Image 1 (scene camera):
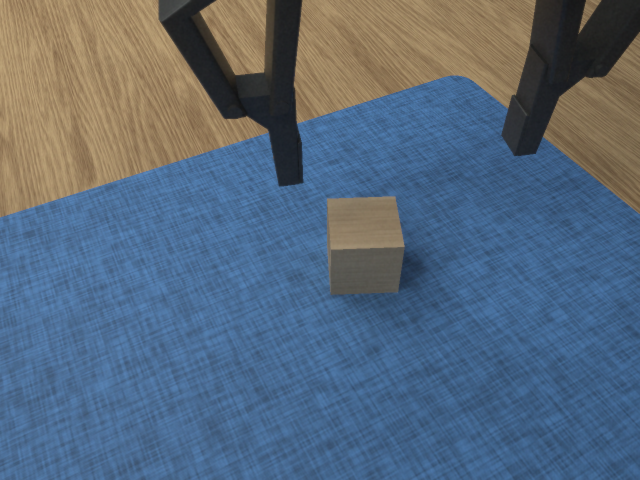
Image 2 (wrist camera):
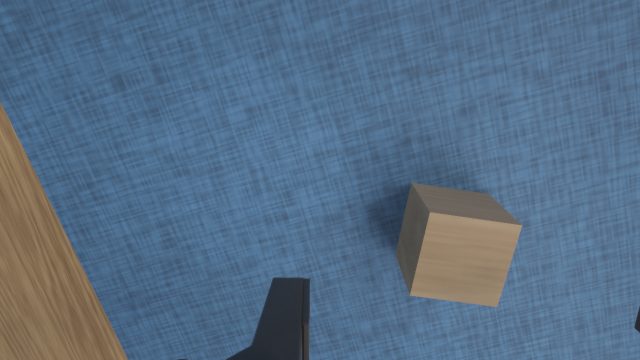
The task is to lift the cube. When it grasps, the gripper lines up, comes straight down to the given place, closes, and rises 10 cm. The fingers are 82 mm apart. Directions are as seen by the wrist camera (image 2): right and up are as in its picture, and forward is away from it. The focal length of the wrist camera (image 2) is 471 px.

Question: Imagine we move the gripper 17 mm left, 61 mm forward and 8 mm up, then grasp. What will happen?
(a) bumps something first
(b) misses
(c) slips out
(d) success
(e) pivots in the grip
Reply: a

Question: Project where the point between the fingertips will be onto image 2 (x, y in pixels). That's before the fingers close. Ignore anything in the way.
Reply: [376, 238]

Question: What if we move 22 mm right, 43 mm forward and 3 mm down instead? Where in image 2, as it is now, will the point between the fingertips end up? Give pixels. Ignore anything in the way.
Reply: [498, 279]

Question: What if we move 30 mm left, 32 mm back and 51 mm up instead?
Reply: [368, 63]

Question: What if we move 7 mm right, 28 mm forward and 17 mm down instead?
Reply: [469, 333]
